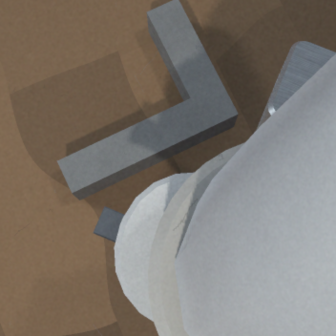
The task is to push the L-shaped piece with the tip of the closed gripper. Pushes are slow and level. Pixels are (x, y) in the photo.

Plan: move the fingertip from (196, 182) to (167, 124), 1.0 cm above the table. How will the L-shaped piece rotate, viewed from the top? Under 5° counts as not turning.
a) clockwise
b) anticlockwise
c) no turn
c

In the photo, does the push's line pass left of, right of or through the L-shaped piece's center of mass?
Through it
